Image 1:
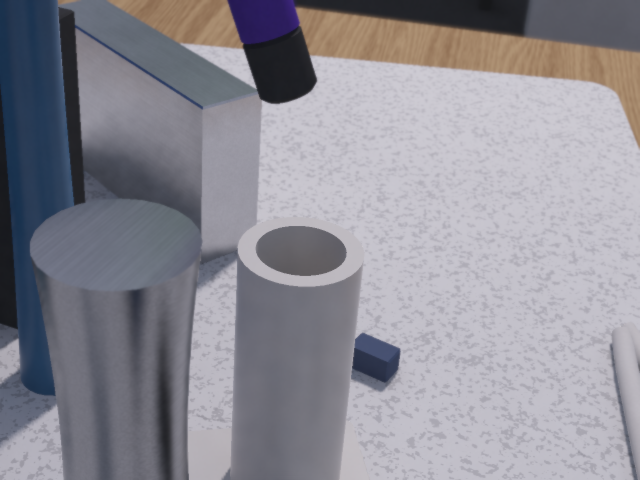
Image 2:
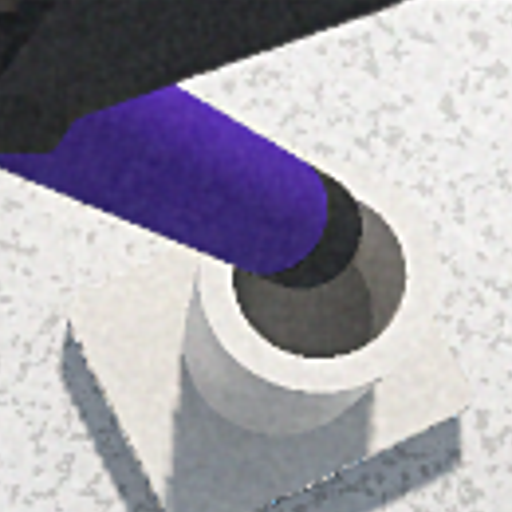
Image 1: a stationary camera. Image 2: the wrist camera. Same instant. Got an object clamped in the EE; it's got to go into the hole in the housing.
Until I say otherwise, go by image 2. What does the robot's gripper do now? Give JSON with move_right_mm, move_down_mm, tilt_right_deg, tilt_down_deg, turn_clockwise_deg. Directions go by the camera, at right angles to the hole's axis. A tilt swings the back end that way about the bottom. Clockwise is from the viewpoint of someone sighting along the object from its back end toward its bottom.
{"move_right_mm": 4.0, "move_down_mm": -0.8, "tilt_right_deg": 21, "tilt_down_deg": 0, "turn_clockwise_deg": 0}
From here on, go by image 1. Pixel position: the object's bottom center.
(290, 93)
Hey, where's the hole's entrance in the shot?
(301, 249)
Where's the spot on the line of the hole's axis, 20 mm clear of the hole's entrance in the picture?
(307, 161)
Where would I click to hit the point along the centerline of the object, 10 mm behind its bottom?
(273, 42)
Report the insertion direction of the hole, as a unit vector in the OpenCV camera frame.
[-0.07, 0.84, 0.53]
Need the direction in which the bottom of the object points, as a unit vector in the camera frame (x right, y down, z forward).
[0.28, 0.86, 0.43]
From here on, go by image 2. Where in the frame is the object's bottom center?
(305, 231)
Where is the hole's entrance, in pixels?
(318, 274)
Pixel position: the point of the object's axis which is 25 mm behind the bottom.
(217, 187)
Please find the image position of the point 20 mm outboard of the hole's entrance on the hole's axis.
(336, 245)
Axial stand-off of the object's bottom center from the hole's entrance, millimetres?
34 mm
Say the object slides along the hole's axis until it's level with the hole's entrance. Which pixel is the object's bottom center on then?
(280, 282)
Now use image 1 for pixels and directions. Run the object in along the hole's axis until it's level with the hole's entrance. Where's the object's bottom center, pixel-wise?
(280, 248)
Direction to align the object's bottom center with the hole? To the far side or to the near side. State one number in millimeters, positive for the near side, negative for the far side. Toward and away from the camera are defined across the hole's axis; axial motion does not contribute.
0
